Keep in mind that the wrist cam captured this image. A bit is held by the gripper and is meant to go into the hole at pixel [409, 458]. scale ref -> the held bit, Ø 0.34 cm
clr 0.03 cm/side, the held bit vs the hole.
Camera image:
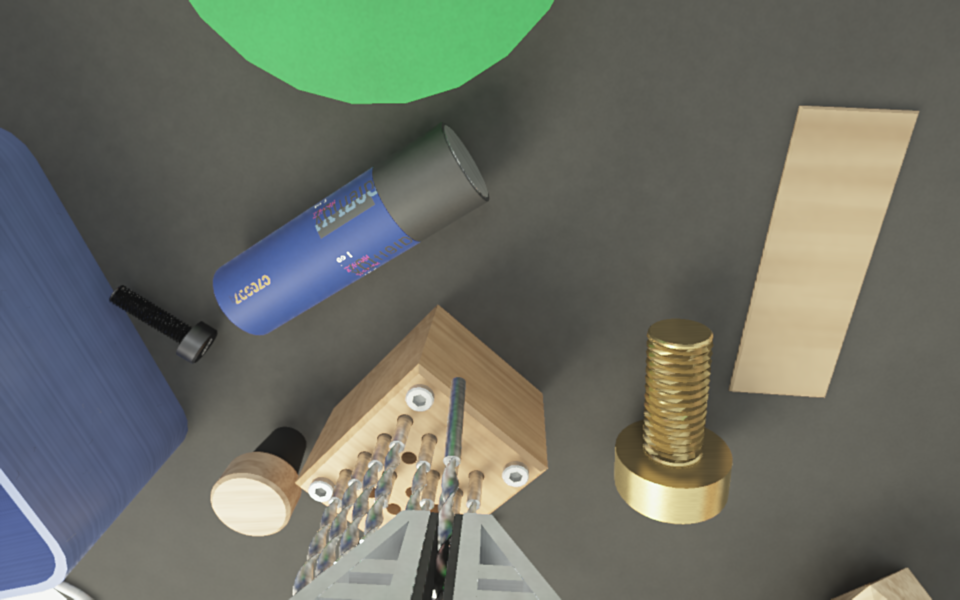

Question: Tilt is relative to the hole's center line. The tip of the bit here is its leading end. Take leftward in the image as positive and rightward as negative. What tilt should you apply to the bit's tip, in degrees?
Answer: -5°

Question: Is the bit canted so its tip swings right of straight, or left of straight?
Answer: Left

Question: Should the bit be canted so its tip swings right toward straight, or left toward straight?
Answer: Right

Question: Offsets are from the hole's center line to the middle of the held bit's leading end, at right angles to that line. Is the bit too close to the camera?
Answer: Yes.

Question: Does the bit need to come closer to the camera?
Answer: No.

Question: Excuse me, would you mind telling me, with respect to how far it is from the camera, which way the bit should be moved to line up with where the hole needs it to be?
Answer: Farther from the camera

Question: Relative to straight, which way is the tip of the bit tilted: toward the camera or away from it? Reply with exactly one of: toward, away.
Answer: toward

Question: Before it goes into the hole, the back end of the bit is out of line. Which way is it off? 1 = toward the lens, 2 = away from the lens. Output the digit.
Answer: 2

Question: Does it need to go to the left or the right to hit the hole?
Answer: left
